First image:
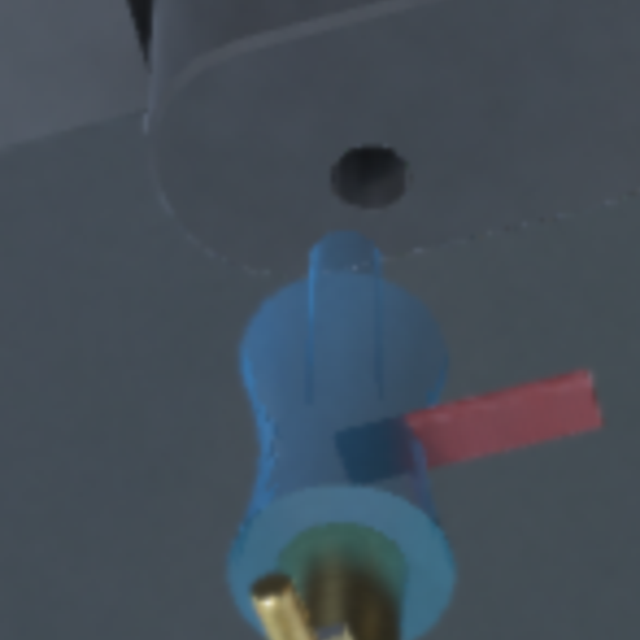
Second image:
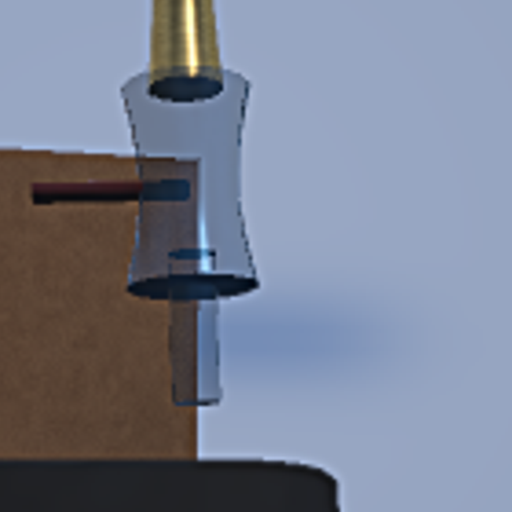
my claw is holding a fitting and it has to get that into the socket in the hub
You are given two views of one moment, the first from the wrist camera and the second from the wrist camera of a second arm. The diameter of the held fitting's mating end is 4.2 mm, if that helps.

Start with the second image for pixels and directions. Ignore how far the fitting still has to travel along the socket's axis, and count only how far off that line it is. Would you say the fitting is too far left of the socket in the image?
No
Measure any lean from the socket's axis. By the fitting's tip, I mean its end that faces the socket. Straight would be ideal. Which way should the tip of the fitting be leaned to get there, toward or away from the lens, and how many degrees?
Toward the lens, 8°
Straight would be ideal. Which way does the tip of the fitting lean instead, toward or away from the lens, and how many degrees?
Away from the lens, 8°
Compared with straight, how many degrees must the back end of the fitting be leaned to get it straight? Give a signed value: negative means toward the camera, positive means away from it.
+8°
